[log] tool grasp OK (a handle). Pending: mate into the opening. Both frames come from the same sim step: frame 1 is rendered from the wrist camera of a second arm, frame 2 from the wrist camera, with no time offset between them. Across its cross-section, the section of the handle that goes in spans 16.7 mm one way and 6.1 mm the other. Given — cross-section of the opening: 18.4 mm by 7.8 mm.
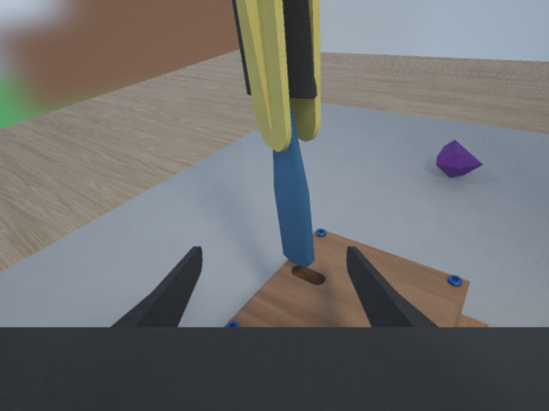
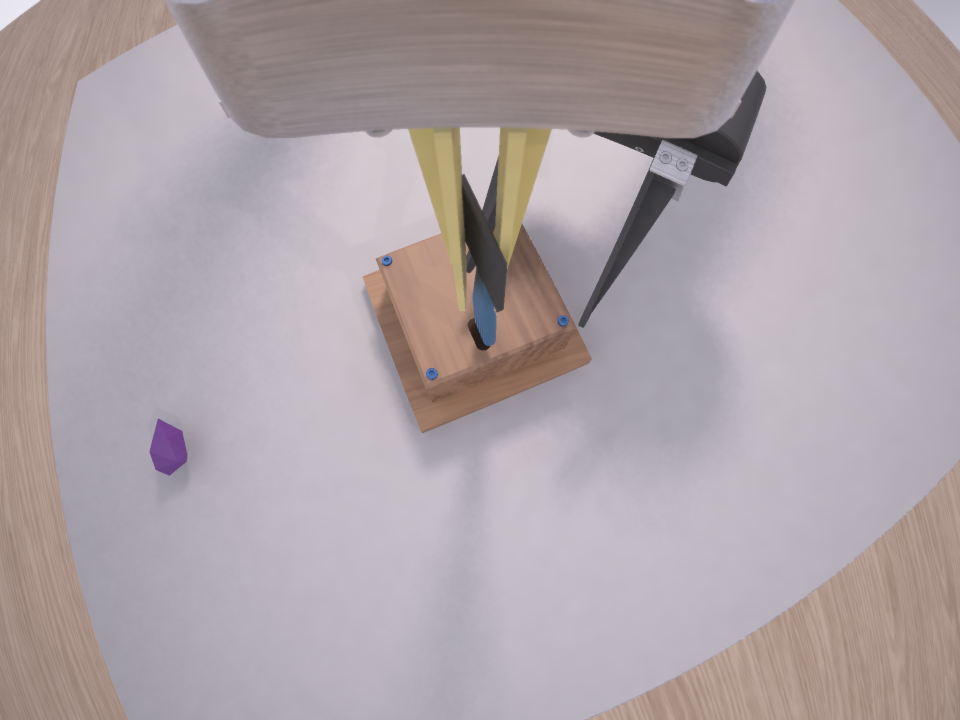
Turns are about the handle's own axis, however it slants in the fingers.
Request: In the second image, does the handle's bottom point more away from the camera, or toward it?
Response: Away
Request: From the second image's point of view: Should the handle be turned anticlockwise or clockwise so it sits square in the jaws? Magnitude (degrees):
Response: Clockwise, 22°
